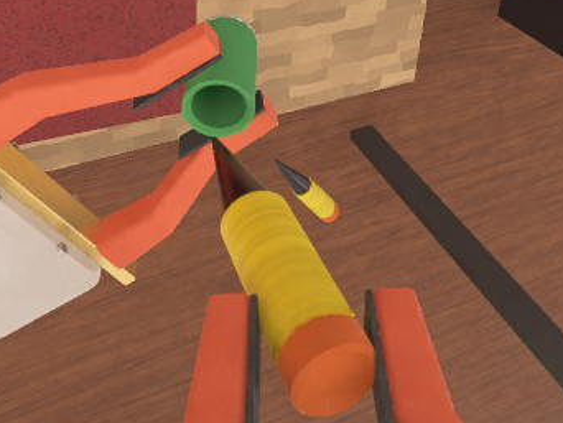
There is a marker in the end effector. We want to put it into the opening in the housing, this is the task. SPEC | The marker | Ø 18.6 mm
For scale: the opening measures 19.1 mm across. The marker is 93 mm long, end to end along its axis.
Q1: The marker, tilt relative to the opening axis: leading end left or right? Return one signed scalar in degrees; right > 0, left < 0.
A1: -18
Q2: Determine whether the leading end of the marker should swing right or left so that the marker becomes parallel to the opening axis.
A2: Right
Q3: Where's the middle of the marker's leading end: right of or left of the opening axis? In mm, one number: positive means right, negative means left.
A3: 0
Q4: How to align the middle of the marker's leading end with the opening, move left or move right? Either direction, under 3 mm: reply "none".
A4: none
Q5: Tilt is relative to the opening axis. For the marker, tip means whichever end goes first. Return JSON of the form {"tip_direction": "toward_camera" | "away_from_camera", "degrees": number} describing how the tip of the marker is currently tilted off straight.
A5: {"tip_direction": "away_from_camera", "degrees": 12}
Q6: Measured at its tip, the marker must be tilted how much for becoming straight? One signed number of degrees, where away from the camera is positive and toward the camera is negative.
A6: -12°
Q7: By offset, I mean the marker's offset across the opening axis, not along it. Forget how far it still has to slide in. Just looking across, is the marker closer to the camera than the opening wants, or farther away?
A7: closer
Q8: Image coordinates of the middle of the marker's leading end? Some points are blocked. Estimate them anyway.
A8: (214, 139)
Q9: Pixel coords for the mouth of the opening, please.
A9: (218, 109)
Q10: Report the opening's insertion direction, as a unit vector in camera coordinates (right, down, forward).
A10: [-0.01, -0.59, 0.81]
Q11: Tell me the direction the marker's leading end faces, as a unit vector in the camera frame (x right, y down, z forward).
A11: [-0.34, -0.42, 0.84]
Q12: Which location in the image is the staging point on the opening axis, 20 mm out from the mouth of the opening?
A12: (213, 149)
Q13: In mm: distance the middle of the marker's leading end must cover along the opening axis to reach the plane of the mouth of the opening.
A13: 17 mm
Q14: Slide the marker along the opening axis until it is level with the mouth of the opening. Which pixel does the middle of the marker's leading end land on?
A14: (218, 105)
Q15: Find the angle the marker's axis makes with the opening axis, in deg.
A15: 21
